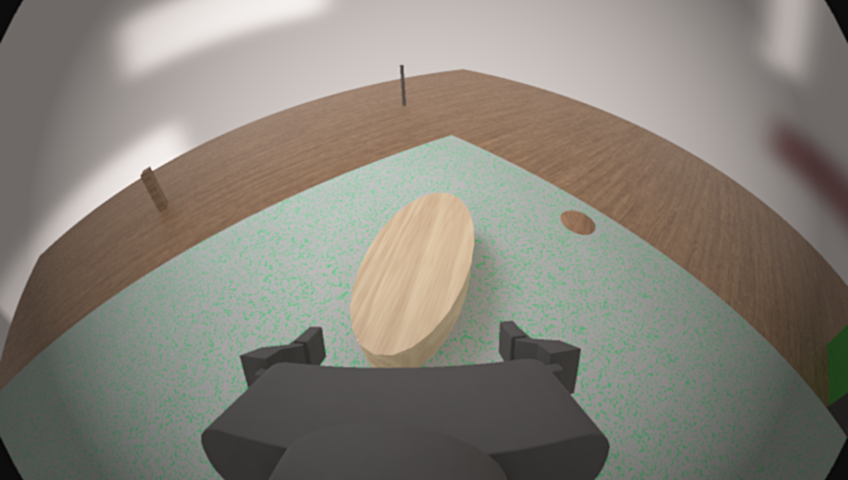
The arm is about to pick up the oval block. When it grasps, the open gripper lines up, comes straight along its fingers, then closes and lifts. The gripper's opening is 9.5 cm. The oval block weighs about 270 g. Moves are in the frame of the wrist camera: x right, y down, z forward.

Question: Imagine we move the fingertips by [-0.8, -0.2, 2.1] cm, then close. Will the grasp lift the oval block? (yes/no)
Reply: no

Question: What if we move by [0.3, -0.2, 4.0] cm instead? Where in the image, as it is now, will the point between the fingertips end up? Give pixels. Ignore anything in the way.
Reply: [417, 319]
